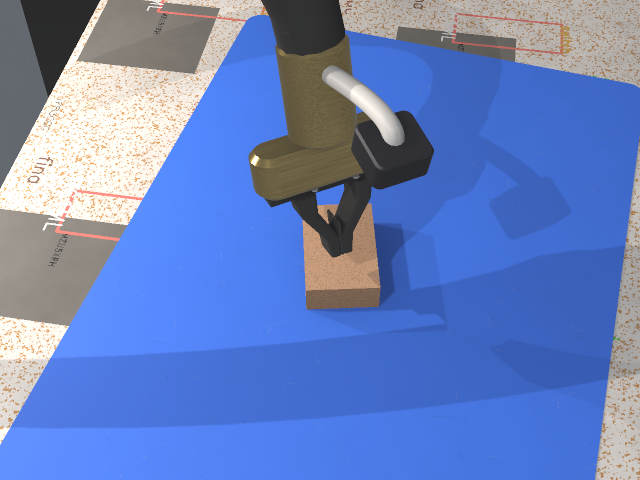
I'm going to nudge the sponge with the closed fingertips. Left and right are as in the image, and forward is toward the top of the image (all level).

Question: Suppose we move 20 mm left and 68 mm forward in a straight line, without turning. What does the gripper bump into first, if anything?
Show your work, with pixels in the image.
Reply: Path of the gripper's tip: [337, 247] to [312, 186]
Height above the table: 64 mm to 64 mm
Nothing is in the way.
Answer: Nothing
